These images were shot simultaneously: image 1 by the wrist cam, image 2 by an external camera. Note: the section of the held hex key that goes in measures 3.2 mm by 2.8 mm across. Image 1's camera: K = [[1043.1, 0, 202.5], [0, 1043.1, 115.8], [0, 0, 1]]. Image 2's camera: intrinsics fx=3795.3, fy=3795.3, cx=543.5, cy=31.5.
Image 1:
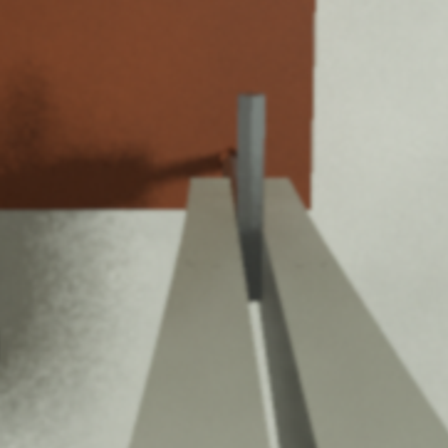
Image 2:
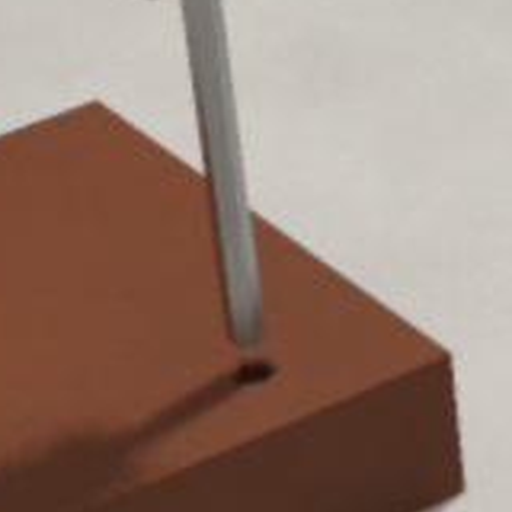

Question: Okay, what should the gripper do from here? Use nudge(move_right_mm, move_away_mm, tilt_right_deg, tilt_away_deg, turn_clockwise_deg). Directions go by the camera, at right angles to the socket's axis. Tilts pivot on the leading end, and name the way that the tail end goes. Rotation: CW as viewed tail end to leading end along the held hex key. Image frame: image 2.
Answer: nudge(0.1, 0.0, 0, 0, 0)

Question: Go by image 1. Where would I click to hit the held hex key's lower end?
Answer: (230, 163)

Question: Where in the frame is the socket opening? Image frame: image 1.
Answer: (230, 160)

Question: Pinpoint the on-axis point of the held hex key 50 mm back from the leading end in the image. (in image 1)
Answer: (244, 256)

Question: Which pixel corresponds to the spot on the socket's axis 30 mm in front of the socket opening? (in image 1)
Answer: (237, 207)

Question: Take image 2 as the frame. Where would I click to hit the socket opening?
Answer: (251, 370)

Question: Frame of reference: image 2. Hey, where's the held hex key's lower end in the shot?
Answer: (246, 338)

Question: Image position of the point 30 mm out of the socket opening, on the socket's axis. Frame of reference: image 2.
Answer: (209, 44)

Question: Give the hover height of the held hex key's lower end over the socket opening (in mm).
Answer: 3.1 mm

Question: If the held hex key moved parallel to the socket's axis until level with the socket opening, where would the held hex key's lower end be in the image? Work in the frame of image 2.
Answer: (250, 370)

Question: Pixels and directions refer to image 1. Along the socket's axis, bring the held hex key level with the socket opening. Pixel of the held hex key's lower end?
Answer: (230, 159)
